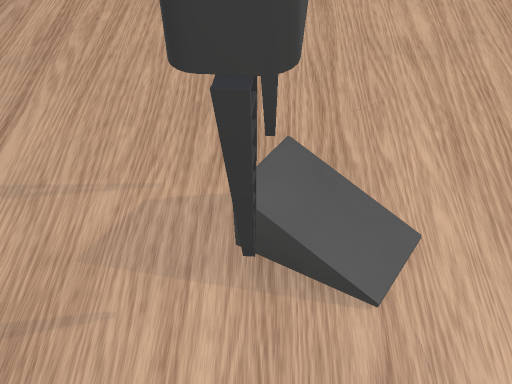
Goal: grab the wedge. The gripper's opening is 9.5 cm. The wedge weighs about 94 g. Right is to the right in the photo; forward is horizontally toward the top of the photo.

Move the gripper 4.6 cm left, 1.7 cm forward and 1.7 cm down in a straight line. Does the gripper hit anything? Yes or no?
No
